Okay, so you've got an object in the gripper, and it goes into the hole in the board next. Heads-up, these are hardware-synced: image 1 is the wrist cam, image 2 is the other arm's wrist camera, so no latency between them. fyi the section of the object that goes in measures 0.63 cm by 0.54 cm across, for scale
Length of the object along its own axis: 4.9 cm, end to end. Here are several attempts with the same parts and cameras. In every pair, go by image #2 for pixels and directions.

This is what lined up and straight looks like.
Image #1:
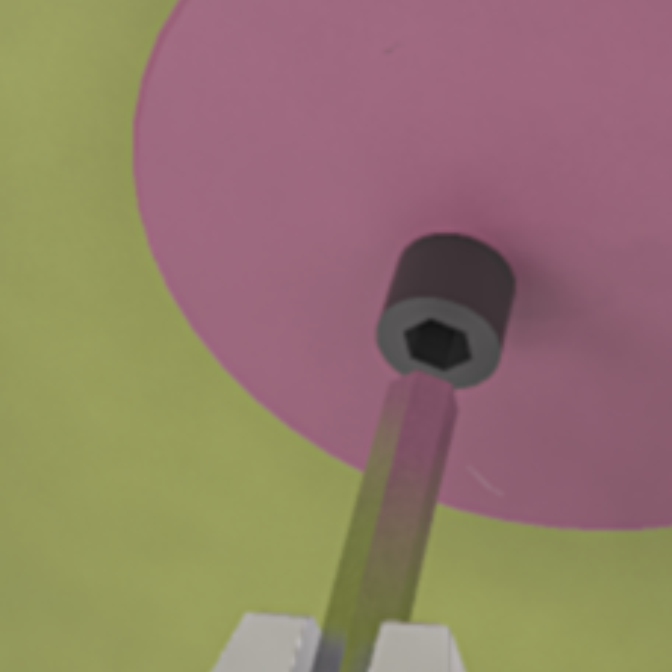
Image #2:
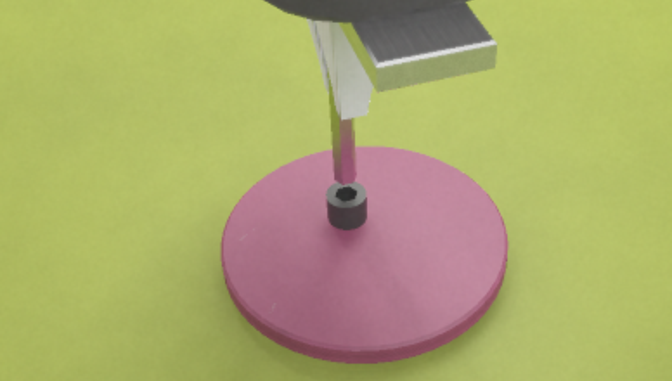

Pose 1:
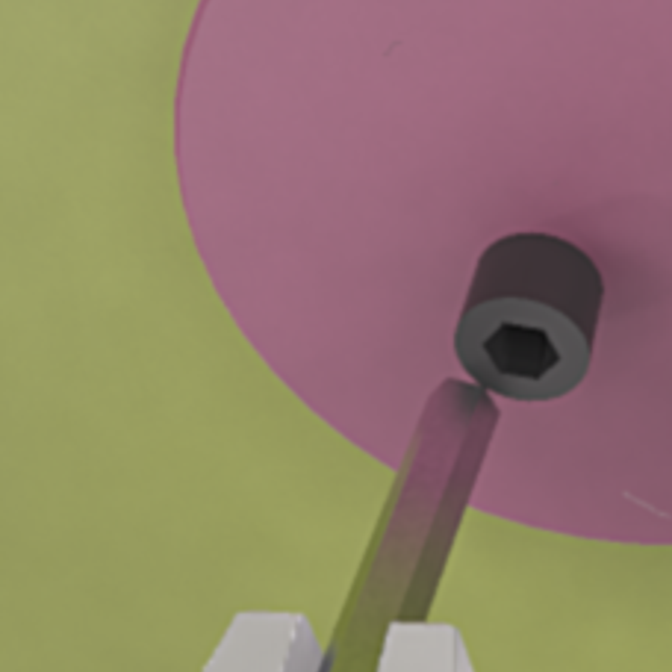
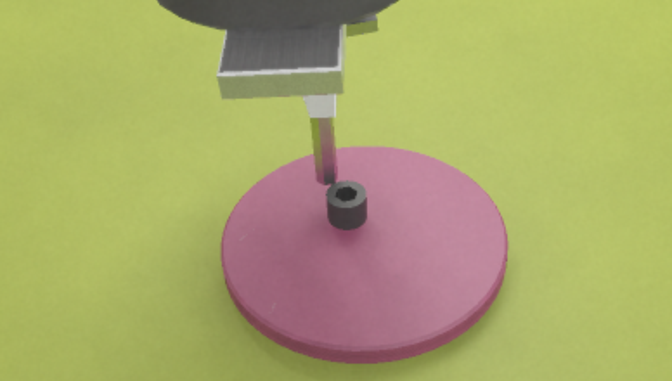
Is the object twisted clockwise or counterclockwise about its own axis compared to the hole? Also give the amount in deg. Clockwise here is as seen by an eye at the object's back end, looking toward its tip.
0 degrees
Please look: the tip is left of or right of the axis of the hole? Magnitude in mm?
5 mm left
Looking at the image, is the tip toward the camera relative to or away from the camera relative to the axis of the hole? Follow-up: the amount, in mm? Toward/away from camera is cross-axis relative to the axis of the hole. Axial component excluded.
6 mm away
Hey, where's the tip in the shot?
(327, 180)
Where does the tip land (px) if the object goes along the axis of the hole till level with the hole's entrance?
(327, 181)
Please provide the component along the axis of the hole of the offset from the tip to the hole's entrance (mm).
0

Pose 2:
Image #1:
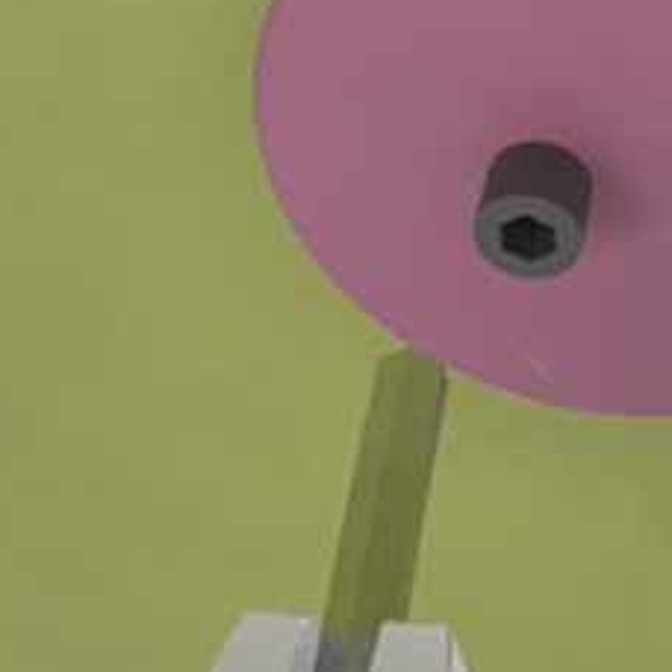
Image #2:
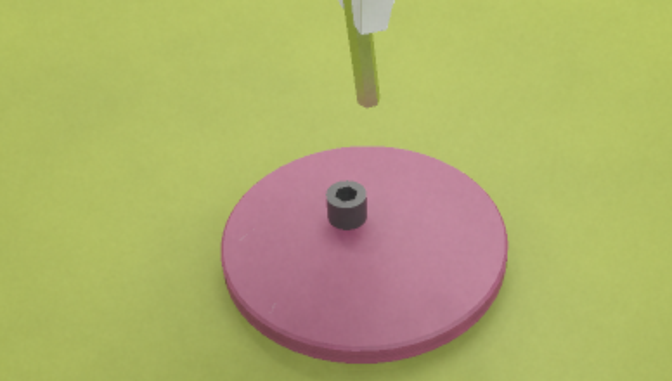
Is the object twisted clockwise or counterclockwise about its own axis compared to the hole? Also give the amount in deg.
0 degrees
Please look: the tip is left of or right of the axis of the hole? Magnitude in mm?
7 mm right
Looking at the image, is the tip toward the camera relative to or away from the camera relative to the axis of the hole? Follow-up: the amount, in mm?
7 mm away
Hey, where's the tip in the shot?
(369, 101)
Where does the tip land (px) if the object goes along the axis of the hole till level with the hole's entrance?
(371, 175)
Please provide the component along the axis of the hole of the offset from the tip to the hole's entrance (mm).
26

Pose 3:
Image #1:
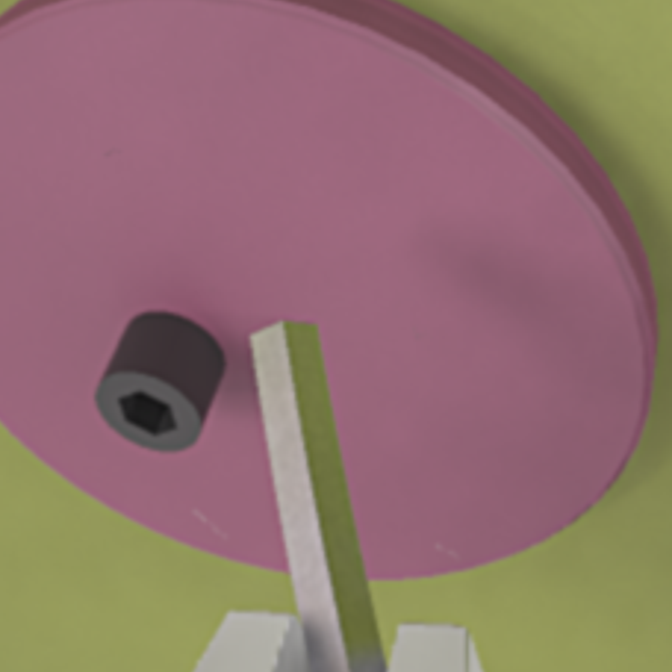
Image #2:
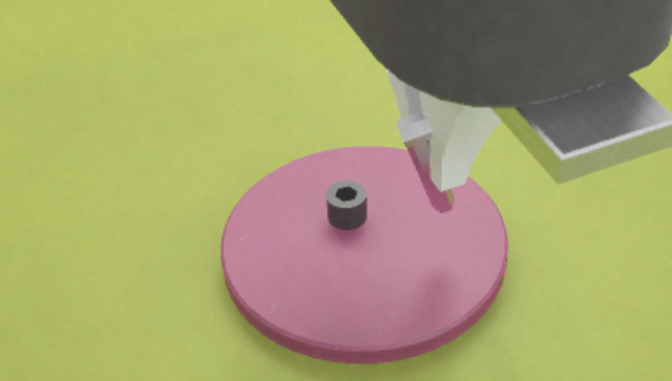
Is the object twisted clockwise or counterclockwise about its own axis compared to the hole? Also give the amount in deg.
4 degrees clockwise
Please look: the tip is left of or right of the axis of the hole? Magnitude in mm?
26 mm right
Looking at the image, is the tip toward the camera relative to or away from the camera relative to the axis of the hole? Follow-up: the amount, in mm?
12 mm toward
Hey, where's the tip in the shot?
(443, 203)
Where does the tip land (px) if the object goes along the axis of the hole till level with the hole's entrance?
(442, 224)
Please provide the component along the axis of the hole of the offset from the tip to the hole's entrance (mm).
8

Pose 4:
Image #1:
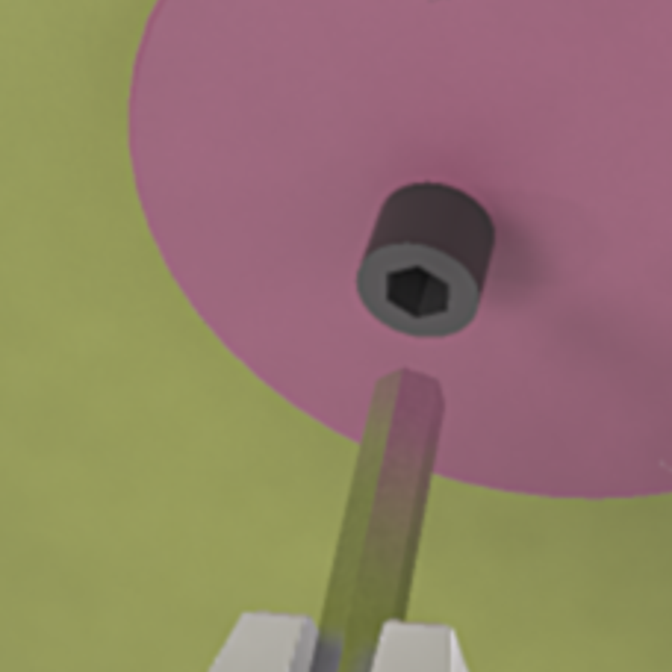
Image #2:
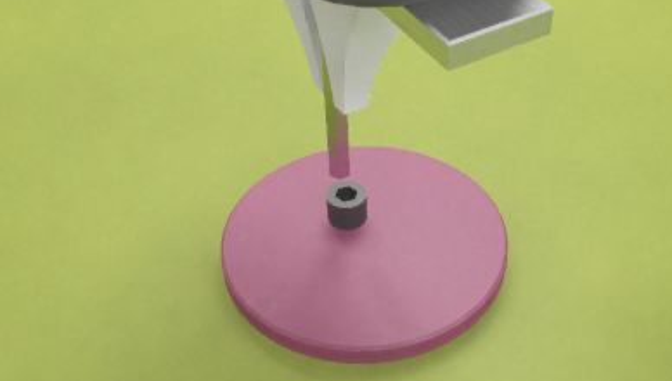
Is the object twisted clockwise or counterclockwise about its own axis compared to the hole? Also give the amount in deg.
13 degrees counterclockwise
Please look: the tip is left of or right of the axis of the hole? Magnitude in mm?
1 mm left
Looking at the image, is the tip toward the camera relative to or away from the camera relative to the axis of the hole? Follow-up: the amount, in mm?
2 mm toward
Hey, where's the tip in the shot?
(339, 172)
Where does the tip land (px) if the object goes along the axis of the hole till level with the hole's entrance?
(341, 199)
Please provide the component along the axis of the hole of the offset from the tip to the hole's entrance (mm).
10

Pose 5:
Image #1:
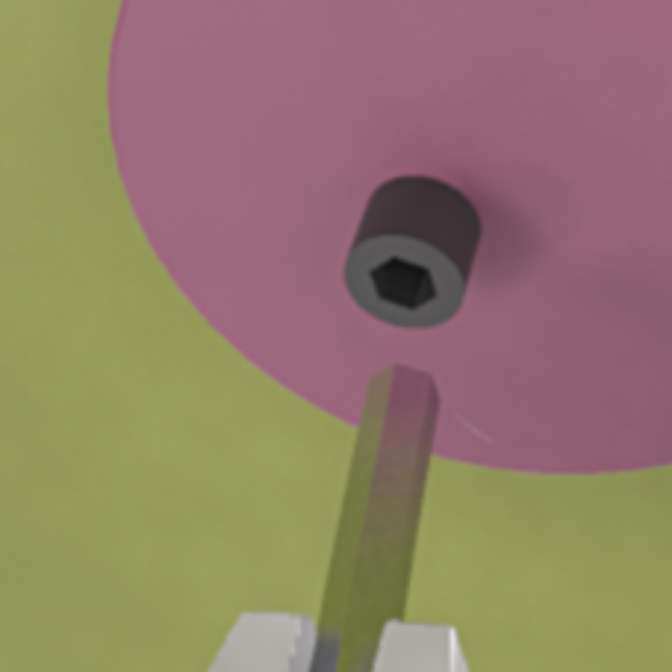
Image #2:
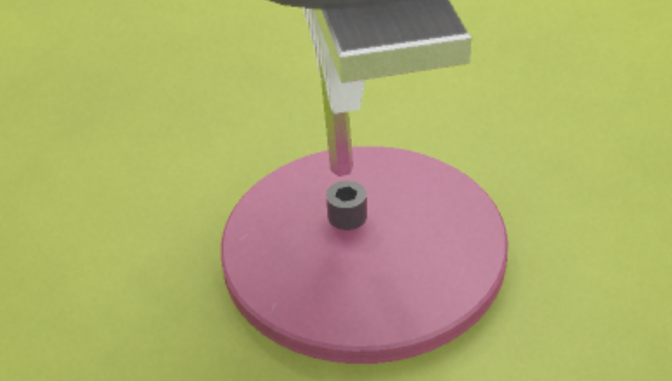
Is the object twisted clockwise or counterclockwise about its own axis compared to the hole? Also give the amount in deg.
2 degrees clockwise
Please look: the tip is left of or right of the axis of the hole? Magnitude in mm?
1 mm left
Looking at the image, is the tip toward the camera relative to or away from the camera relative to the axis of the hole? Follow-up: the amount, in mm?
3 mm toward
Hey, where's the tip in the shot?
(342, 169)
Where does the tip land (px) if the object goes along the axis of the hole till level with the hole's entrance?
(343, 200)
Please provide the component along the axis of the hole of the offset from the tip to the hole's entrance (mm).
11
